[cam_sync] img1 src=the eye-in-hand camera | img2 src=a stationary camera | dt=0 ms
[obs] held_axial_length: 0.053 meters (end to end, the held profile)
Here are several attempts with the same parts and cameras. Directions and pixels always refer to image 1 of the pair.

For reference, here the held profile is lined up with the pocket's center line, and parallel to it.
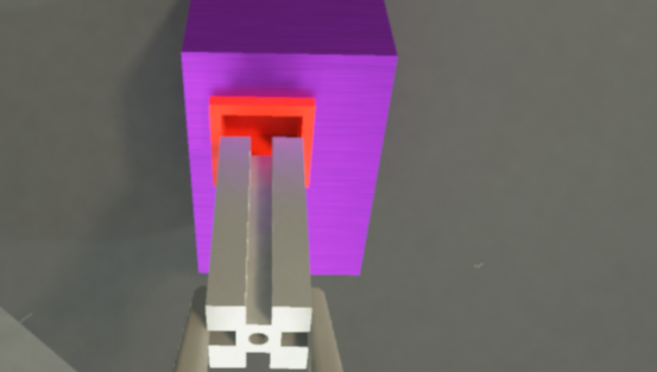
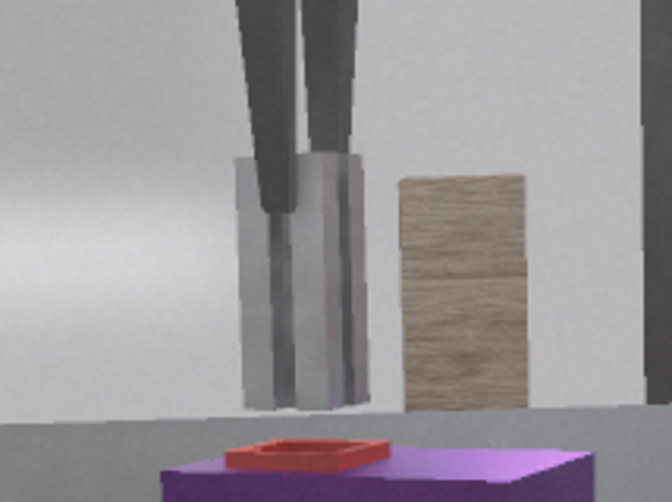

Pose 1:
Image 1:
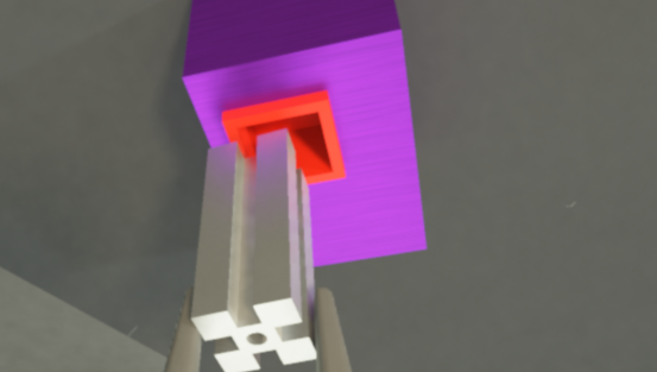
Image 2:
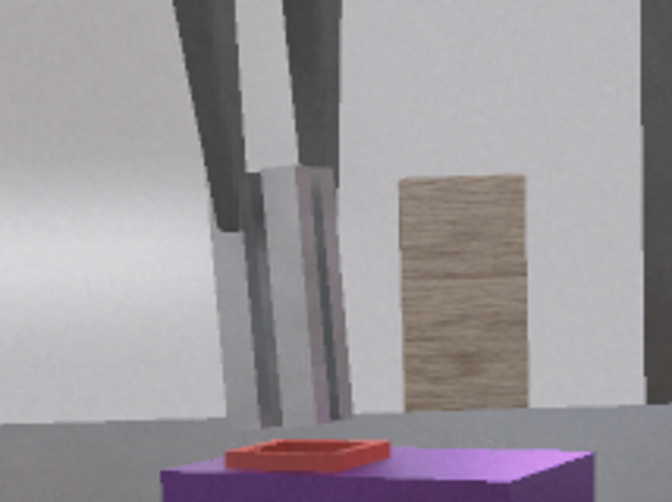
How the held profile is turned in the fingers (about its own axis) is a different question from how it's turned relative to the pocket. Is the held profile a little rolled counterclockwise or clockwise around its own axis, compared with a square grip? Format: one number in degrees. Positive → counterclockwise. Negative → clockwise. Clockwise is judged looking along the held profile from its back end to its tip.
+19
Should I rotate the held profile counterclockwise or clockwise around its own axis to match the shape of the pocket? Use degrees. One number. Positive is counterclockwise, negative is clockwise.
-4
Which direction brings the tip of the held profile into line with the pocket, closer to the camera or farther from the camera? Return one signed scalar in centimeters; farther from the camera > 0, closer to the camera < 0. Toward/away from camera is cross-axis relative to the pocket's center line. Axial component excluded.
-0.14
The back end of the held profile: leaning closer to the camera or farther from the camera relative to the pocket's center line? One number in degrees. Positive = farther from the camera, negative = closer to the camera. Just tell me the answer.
-4

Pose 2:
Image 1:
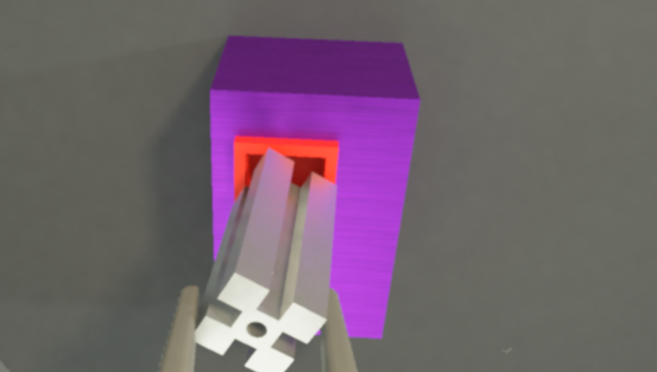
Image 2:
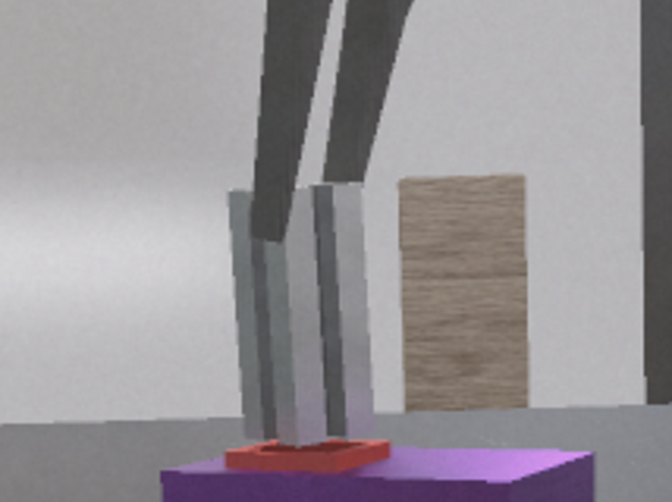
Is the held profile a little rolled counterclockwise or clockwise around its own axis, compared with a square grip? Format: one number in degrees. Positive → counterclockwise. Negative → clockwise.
-28
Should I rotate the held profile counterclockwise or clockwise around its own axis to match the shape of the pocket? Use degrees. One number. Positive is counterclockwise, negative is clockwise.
+27
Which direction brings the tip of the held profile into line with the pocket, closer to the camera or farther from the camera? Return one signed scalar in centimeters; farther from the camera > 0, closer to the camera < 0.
-0.03
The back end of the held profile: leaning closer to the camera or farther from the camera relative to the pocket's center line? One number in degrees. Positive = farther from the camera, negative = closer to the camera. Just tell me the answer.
0

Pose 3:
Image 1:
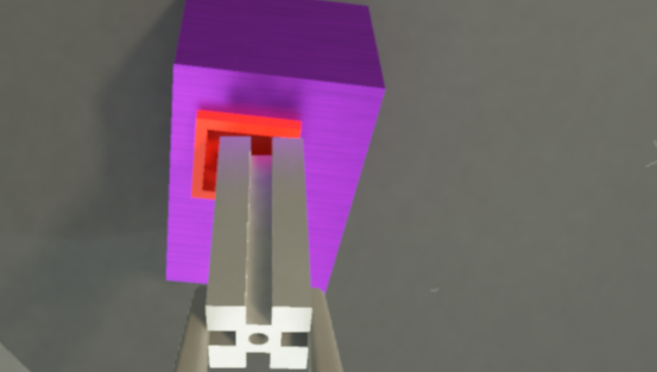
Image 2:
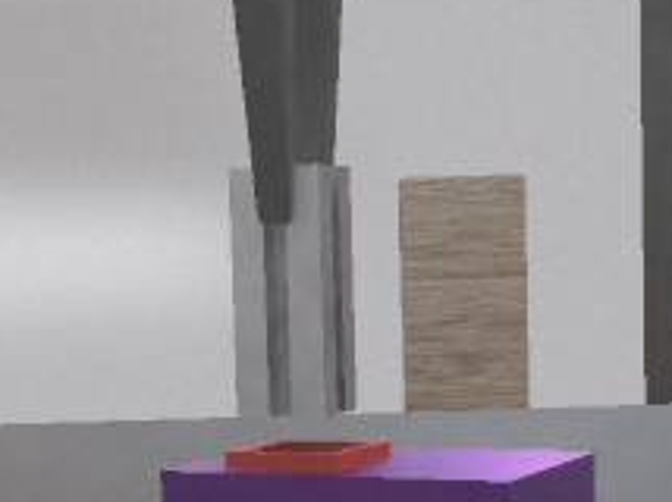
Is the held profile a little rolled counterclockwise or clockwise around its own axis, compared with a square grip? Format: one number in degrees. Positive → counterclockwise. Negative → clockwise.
0
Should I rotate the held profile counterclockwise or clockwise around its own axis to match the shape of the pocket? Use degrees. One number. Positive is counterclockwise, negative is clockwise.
-6
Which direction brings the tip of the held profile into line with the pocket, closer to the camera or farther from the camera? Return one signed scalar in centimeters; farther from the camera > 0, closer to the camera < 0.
+0.41
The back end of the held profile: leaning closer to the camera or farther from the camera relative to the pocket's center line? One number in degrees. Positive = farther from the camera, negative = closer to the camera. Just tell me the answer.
0
